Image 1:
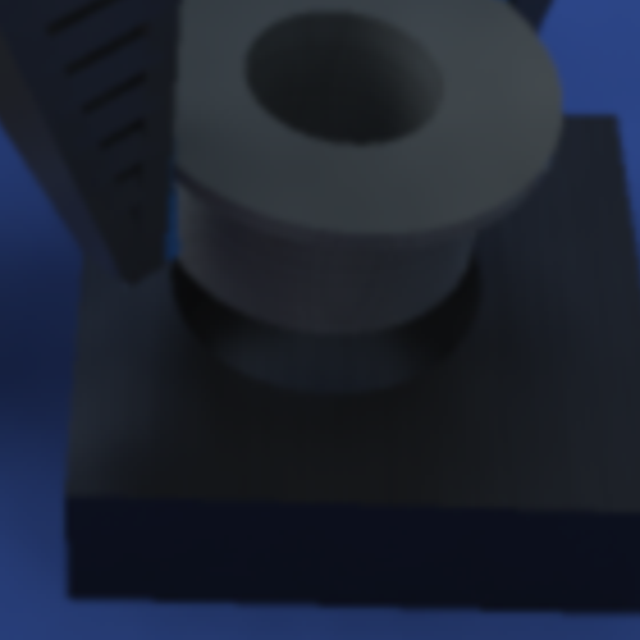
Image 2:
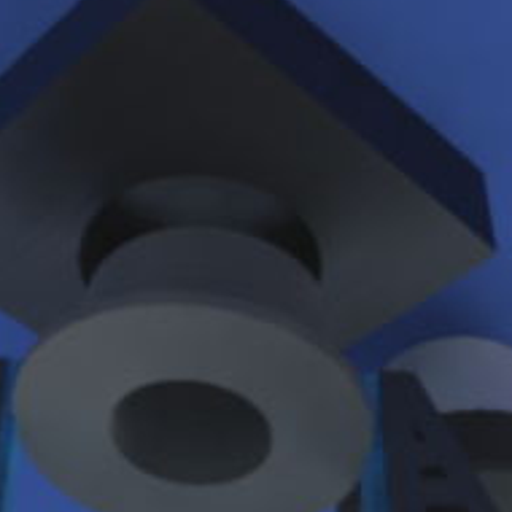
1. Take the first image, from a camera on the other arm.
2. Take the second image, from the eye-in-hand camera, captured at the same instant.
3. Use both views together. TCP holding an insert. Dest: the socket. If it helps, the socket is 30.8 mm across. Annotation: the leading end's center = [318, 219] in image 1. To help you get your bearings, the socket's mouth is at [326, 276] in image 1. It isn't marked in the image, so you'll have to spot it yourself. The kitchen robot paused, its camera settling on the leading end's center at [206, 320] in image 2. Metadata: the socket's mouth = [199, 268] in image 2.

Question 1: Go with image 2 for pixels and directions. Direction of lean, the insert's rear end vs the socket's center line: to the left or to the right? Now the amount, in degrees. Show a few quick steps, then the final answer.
Leading end at [206, 320]
10 mm back along its center line: [198, 380]
If it were straight, that would be at [202, 384]
The difference has a component of 4.3 px to the left
At about 8.69 px/mm, that's 4.3 / 8.69 = 0.5 mm
Its rear end leans asin(0.5 / 10) = 3° that way, so its leading end points to the right
So: left, 3°

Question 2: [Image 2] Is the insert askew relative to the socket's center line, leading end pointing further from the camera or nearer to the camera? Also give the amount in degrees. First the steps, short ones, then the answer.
If it were straight, the insert would be seen about 48° from end-on
It's seen about 45° from end-on
Its rear end leans 48 - 45 = 3° nearer to the camera, so its leading end points further from the camera
So: further, 3°

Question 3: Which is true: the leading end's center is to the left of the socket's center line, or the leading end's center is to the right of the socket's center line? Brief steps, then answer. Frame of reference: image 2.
Leading end at [206, 320], socket at [199, 268]
Gap along the axis ≈ 8.4 mm
Pushed straight in, it lands at [210, 271]
Its miss has a component of 11.2 px to the right
Scale that way ≈ 7.96 px/mm
Offset = 11.2 / 7.96 = 1.4 mm
So: right
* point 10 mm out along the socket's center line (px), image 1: [332, 203]
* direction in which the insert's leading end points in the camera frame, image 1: [-0.12, 0.69, 0.72]
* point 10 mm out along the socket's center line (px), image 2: [194, 327]
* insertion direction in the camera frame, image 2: [0.06, -0.65, 0.76]
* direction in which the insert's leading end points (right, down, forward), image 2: [0.10, -0.61, 0.79]
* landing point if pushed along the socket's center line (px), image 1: [313, 280]

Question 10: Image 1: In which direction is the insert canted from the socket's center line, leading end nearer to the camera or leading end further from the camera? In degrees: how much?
0°

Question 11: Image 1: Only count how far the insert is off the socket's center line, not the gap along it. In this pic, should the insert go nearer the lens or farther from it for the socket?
Farther

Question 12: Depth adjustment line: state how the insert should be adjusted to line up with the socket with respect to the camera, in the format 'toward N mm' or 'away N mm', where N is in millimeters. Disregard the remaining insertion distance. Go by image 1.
away 0.7 mm
